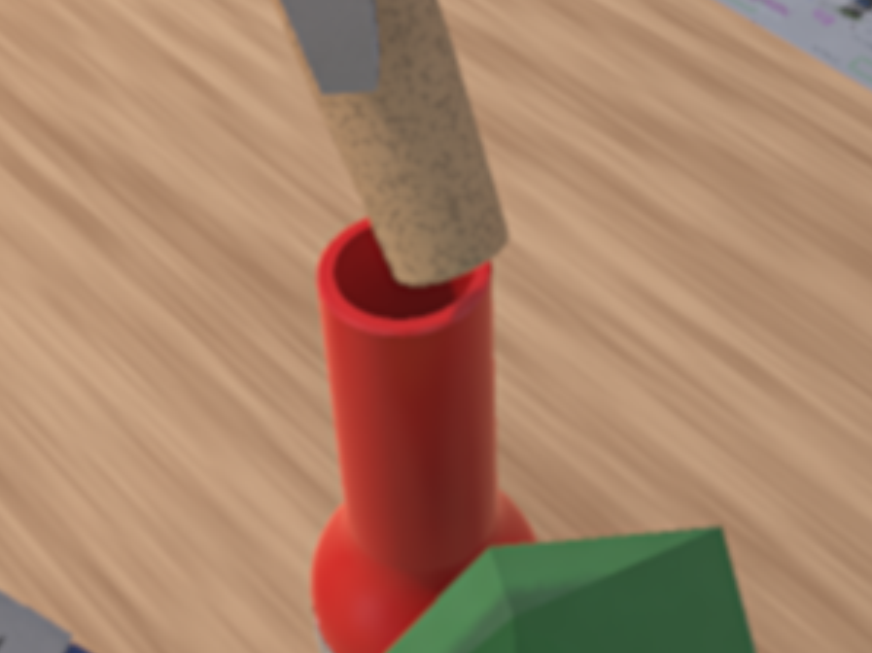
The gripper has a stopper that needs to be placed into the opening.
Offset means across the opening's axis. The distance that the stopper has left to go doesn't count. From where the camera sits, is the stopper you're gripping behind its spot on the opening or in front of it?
In front
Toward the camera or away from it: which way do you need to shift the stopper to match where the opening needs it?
Away
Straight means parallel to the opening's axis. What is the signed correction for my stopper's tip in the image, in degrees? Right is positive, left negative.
-16°
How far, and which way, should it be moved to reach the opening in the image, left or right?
5.0 mm left
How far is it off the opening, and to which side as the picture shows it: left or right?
5.0 mm to the right
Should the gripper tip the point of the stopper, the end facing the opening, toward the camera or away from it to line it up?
Away from it
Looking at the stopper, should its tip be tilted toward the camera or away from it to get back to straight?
away
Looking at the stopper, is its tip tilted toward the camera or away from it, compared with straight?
toward
